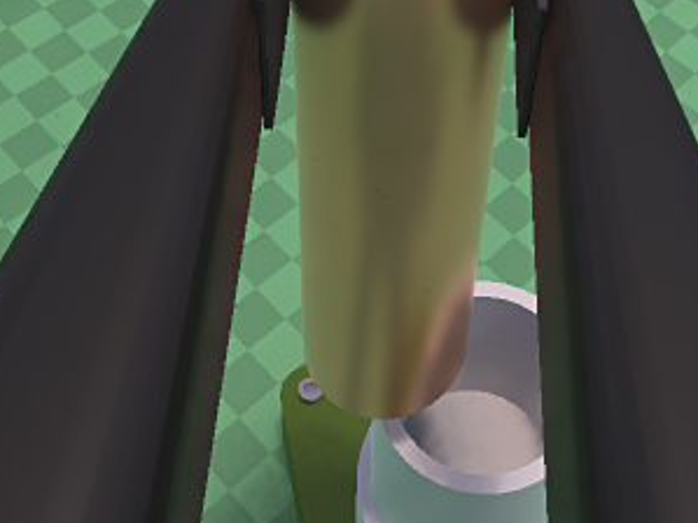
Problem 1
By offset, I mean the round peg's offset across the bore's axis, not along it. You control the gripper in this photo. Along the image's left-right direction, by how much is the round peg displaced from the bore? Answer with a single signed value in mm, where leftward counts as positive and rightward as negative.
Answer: +14 mm
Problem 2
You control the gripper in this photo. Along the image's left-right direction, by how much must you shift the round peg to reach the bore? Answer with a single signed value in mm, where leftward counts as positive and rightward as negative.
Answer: -14 mm
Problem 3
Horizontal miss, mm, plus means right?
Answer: -14 mm
